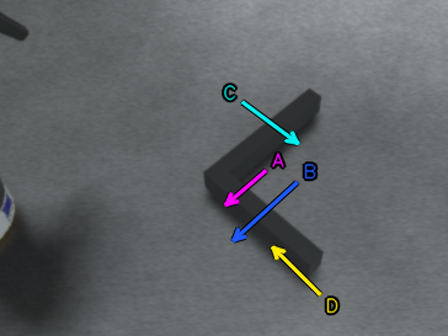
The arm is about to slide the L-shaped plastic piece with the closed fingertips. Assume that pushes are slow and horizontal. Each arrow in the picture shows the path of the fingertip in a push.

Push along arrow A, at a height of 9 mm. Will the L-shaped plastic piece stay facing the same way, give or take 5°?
Yes
